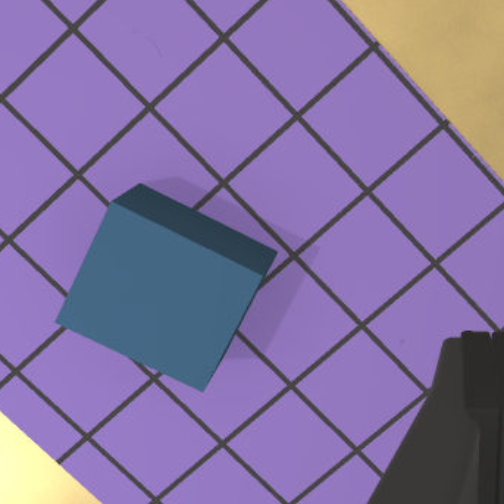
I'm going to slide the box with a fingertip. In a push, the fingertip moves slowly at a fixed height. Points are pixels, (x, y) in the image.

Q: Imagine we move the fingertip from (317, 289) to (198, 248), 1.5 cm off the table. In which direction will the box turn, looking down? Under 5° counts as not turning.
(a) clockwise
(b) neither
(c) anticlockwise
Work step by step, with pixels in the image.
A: In the image, it goes mostly left.
The center of mass is at (170, 285).
The push's line passes above the center of mass.
Pushing left, above the center of mass, turns it counterclockwise.
Answer: c
